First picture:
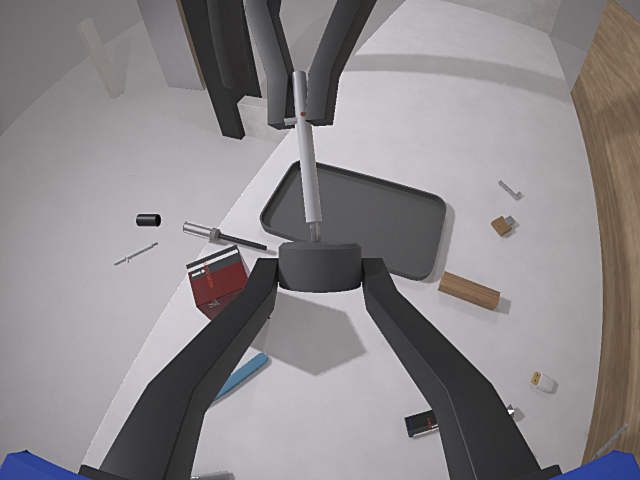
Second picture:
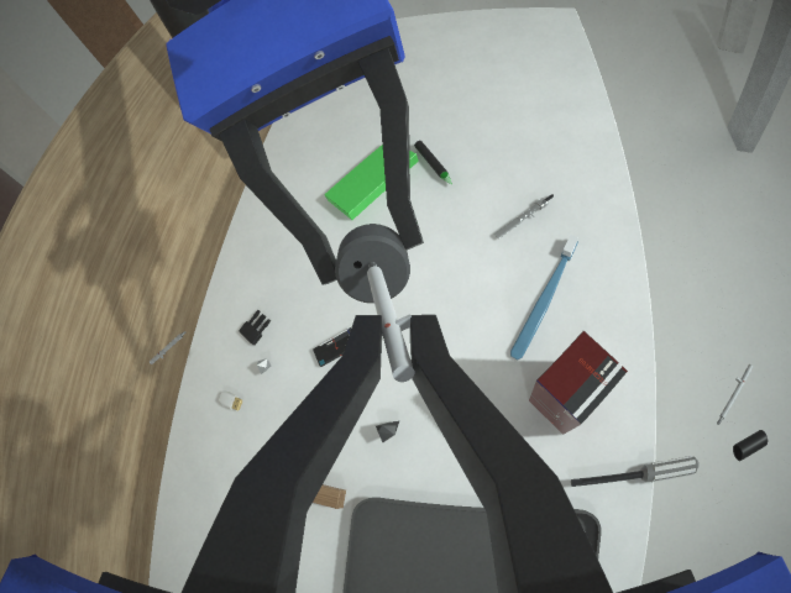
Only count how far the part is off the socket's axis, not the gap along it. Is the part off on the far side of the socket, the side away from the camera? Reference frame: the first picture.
Yes

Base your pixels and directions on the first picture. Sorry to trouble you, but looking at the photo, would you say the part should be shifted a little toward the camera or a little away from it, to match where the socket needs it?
toward

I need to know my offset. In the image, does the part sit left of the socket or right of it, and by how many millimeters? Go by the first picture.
Left of it, 5.8 mm

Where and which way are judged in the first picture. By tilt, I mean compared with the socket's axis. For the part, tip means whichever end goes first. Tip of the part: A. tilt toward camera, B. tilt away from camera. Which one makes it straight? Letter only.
B

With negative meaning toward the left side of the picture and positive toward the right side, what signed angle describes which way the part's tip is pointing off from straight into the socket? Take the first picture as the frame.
+6°
